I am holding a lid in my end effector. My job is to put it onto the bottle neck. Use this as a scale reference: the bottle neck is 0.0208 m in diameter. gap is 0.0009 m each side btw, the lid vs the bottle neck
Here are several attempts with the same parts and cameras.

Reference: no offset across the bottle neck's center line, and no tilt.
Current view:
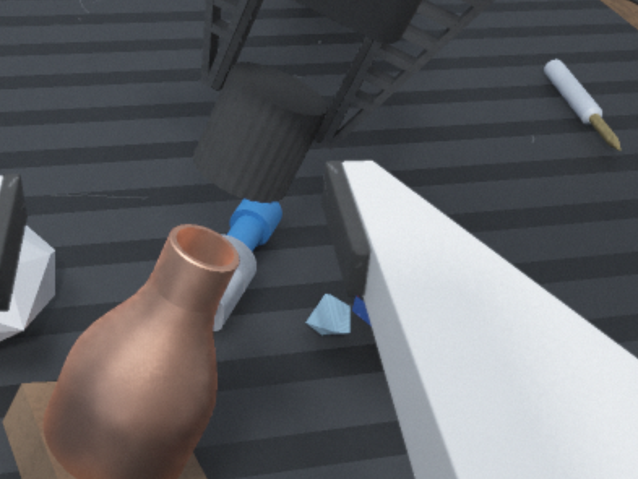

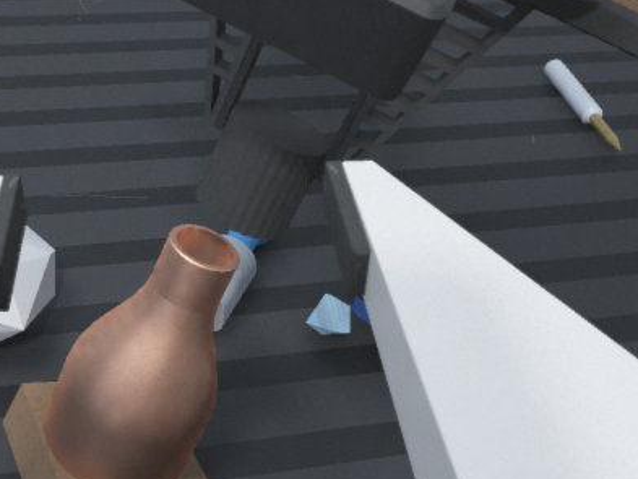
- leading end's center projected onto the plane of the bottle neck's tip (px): [219, 253]

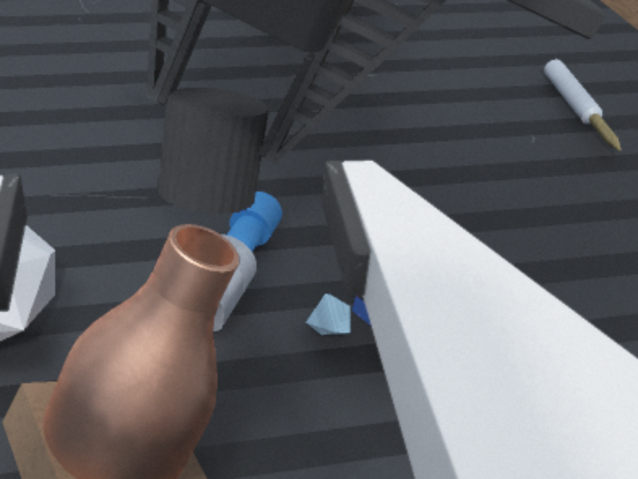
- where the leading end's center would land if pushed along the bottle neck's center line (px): [187, 236]

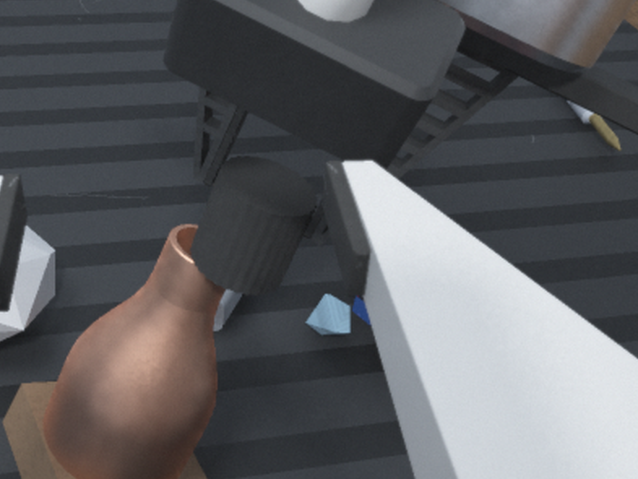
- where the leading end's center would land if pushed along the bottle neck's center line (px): [234, 268]

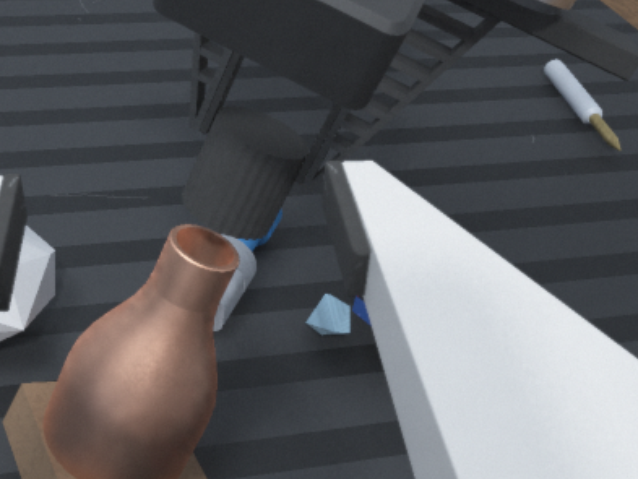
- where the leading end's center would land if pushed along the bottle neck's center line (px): [213, 237]

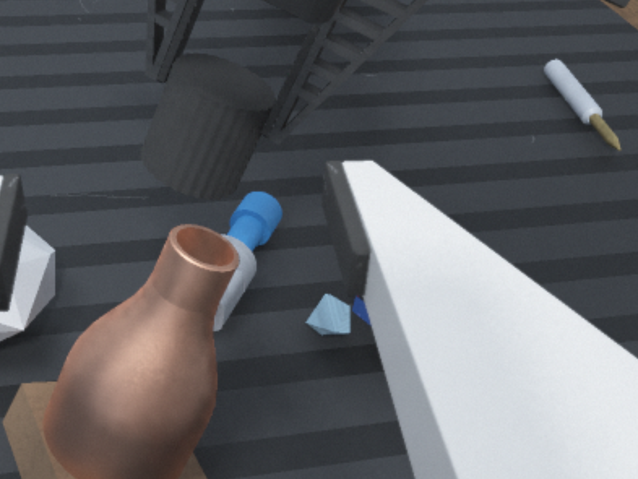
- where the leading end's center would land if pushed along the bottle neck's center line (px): [158, 238]
